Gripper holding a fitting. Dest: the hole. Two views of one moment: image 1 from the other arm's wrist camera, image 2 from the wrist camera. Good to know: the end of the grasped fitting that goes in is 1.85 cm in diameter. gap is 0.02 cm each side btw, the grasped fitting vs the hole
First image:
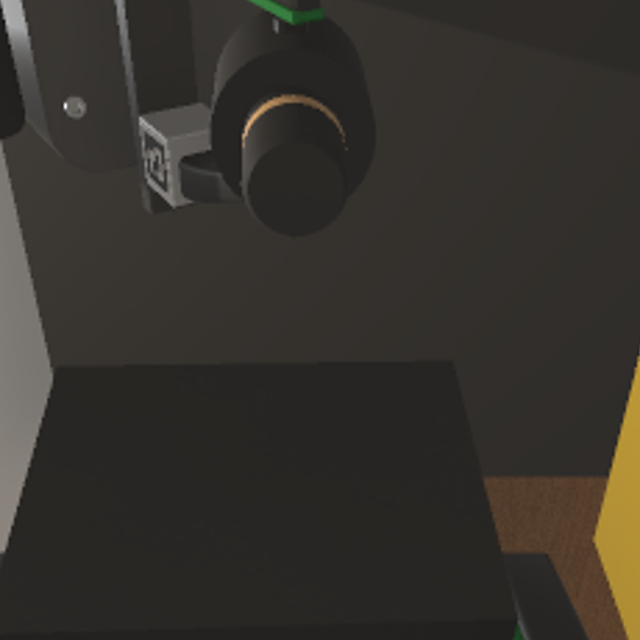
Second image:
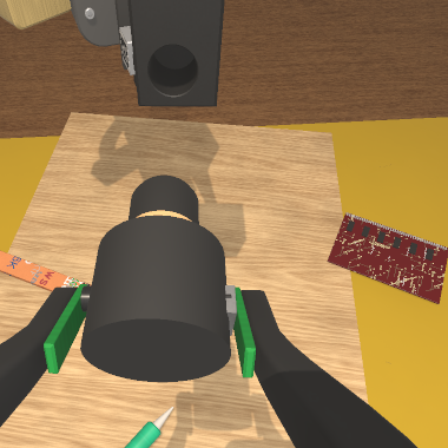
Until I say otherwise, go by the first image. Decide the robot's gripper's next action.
It's lined up and straight, so push it straight in.
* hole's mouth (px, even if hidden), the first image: [310, 465]
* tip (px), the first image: [296, 191]
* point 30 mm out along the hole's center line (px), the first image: [302, 320]
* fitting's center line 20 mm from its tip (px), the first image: [293, 143]
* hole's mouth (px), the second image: [173, 72]
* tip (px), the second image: [165, 198]
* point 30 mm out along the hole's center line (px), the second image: [170, 116]
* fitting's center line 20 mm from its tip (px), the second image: [161, 255]
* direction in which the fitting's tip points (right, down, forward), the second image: [0.02, -0.82, 0.57]
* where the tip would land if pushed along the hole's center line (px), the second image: [173, 72]
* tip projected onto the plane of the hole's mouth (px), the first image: [310, 465]
